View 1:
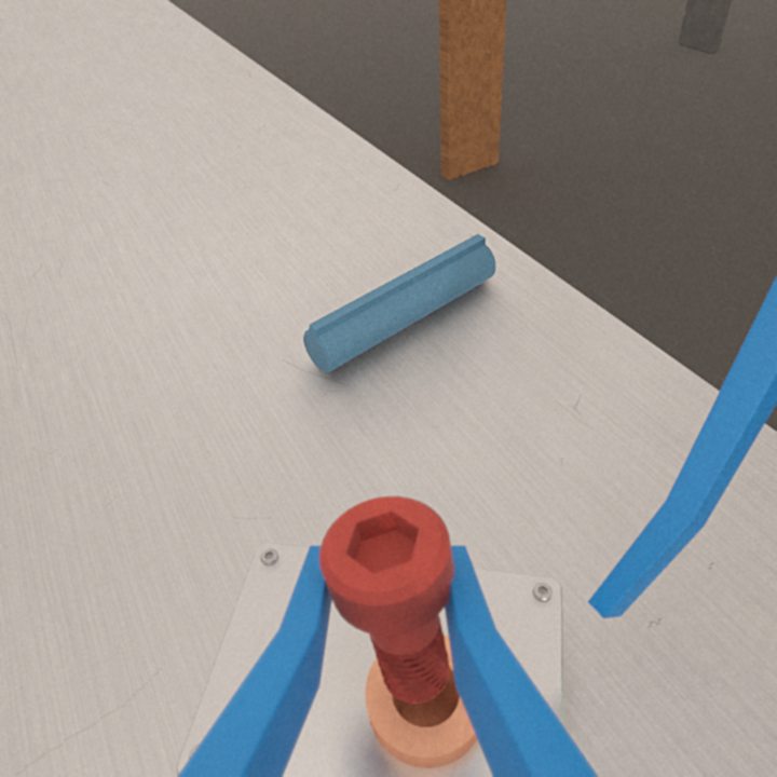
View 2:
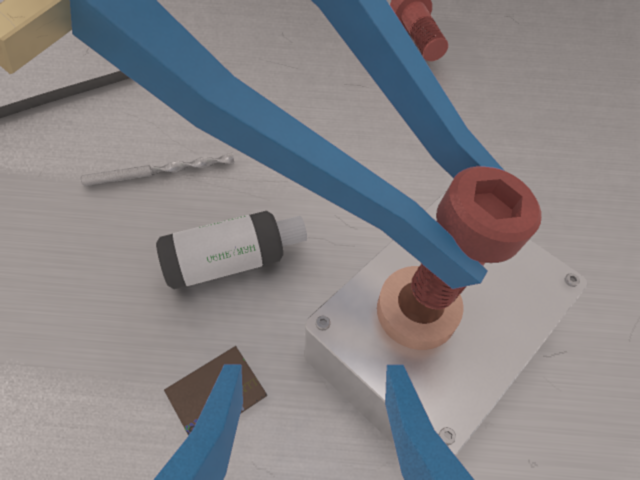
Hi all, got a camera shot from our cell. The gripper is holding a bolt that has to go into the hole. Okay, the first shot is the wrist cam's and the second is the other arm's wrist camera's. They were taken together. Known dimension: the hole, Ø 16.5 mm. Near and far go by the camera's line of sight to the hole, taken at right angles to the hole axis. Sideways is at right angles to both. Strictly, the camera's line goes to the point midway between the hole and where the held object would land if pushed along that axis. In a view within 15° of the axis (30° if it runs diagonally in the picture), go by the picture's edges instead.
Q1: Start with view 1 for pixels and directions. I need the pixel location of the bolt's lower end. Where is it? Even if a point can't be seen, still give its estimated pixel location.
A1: [416, 671]
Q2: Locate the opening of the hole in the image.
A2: [425, 690]
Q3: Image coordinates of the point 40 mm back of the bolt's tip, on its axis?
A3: [390, 569]
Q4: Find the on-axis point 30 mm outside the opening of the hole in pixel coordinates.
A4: [421, 635]
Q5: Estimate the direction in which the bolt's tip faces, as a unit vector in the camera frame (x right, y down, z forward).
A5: [0.16, 0.76, 0.63]
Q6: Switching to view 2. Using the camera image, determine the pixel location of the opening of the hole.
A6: [421, 301]
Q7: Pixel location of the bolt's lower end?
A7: [432, 289]
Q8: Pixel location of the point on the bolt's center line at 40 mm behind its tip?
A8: [483, 219]
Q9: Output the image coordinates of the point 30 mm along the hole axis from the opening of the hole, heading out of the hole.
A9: [442, 257]
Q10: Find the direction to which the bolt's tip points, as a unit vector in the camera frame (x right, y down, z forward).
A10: [-0.15, 0.55, 0.82]
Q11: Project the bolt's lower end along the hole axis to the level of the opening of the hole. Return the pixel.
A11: [427, 300]
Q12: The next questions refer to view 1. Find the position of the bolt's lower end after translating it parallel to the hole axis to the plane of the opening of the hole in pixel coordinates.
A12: [417, 684]
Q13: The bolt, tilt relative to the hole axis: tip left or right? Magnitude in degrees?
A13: right, 4.5 deg
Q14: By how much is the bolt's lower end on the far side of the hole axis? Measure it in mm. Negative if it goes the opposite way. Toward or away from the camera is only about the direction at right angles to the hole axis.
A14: 2
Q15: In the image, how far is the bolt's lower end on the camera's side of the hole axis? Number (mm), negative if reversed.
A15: -2
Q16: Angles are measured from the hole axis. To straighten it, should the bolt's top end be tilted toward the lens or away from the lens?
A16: Toward the lens, 5.6 degrees.
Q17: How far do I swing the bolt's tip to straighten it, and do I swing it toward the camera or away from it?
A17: 5.6°, away from the camera
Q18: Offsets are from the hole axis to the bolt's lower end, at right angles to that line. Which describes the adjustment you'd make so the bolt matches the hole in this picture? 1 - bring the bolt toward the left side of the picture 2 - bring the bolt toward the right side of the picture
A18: 2
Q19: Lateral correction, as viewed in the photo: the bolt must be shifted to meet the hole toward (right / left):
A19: Right
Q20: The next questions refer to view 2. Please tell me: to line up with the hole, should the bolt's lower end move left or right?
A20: left
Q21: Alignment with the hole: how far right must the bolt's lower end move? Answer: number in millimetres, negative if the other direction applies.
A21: -2
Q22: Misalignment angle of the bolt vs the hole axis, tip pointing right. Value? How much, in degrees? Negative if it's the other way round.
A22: -5.8
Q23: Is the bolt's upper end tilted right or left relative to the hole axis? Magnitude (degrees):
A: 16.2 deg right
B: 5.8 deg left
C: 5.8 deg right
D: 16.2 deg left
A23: C
